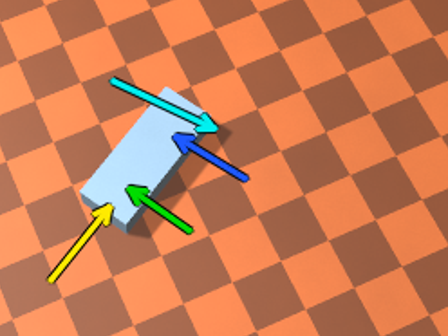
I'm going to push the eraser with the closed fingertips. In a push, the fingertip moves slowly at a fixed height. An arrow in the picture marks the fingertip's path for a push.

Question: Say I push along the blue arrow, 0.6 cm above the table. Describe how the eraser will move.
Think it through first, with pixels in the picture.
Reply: The push goes from (245, 178) to (176, 137).
In the picture, it goes mostly left.
The center of mass is at (146, 159).
The push's line passes above the center of mass.
Pushing left, above the center of mass, turns it counterclockwise.
Answer: It slides, and turns counterclockwise by about 25° (seen from above).
